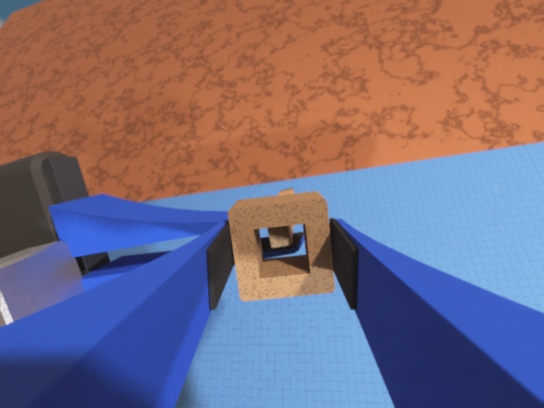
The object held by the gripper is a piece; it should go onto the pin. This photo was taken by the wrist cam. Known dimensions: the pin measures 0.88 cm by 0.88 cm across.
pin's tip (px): (279, 236)
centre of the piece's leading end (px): (282, 236)
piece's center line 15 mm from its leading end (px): (282, 247)
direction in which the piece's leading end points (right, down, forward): [0.03, -0.15, 0.99]
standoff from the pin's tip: 2.8 mm
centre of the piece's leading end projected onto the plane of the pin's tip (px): (282, 234)
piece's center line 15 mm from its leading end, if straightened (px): (279, 248)

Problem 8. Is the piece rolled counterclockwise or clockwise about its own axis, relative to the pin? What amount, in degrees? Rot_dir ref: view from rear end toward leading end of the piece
clockwise, 6°

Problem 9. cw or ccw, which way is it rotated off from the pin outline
cw

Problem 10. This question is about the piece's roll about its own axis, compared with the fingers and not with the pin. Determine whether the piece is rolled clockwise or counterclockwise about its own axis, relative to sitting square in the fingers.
counterclockwise

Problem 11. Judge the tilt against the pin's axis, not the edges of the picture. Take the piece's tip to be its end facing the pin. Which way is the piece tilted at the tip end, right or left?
Left

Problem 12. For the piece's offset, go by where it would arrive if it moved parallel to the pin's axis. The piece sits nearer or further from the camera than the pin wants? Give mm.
Nearer, 1.4 mm.

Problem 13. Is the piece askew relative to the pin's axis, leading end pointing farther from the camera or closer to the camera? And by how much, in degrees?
farther, 1°
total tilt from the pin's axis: 3°
